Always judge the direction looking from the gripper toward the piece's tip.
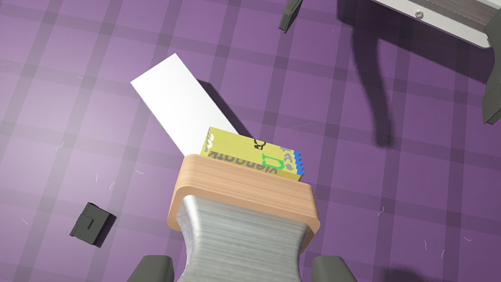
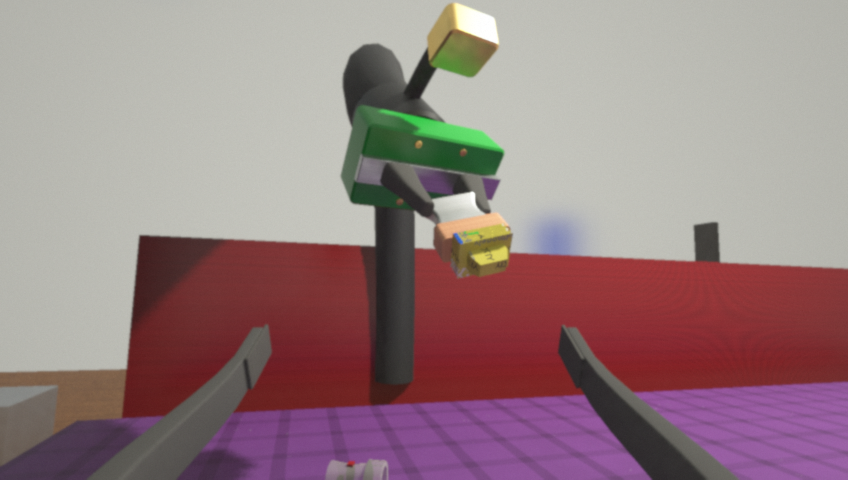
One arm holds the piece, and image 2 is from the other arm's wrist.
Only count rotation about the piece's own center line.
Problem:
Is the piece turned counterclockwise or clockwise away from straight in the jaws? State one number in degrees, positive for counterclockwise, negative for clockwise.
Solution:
-19
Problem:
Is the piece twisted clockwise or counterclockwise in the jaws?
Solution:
clockwise
